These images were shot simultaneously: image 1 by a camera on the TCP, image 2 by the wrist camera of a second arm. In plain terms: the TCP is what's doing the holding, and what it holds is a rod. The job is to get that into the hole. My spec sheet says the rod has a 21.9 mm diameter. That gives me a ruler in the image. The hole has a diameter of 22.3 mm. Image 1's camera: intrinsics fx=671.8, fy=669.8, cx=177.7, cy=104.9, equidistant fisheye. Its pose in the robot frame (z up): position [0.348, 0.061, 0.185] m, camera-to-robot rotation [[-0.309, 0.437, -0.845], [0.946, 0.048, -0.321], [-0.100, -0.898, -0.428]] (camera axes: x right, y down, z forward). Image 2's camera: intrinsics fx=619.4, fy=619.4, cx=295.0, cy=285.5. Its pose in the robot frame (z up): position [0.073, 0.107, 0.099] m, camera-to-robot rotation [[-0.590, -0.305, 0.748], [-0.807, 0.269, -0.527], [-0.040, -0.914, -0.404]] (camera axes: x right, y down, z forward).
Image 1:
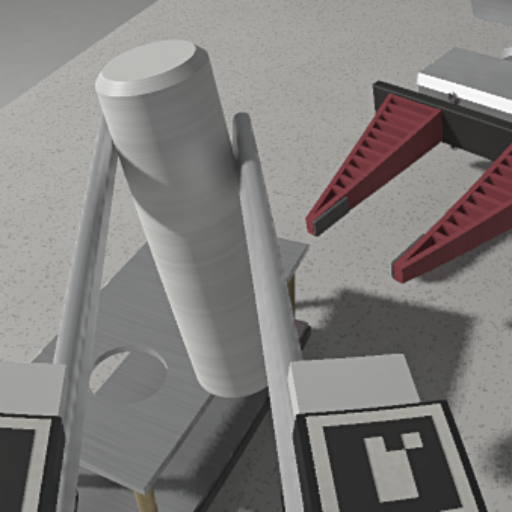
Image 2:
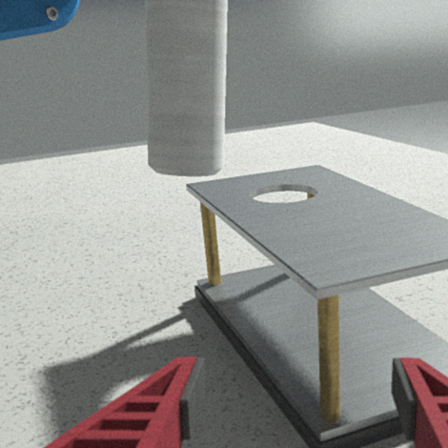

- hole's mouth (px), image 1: (127, 373)
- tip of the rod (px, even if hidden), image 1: (240, 369)
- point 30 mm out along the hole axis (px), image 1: (109, 295)
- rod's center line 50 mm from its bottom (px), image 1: (193, 210)
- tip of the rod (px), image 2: (186, 172)
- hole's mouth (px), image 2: (283, 193)
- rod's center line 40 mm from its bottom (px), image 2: (186, 25)
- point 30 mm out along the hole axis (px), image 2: (279, 98)
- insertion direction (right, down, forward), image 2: [0.04, 0.91, 0.40]
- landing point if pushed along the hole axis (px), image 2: (190, 212)
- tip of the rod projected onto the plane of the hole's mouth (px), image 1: (242, 399)
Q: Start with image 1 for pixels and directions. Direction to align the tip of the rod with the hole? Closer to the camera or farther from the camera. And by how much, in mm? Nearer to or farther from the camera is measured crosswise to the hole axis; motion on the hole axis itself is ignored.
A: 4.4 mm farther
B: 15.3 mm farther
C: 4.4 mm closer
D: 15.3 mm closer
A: B
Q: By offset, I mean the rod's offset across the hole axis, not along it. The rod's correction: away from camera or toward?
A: Away from the camera.
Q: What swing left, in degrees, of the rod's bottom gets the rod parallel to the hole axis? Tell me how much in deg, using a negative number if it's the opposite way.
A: 9
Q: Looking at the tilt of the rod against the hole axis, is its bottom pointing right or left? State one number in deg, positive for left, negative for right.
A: -9
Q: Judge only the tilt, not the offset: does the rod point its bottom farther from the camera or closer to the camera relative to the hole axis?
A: closer
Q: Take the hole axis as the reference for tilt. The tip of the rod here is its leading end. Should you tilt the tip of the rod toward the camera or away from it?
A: away
